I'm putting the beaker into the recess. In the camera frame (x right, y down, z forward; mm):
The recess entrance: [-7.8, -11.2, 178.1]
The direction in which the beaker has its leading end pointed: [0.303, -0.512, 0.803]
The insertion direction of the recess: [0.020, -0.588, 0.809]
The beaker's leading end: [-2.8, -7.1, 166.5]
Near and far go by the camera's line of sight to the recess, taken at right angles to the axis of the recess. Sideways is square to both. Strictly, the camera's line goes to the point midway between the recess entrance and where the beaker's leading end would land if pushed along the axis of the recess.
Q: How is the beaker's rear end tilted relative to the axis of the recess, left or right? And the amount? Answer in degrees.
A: left, 17 deg
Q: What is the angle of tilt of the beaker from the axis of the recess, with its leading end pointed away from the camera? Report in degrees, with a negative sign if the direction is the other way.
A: 2
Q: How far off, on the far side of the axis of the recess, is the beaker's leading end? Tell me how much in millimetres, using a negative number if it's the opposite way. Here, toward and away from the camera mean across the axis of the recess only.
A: -3.9
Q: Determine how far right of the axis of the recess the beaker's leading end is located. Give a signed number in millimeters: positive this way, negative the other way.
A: 4.8
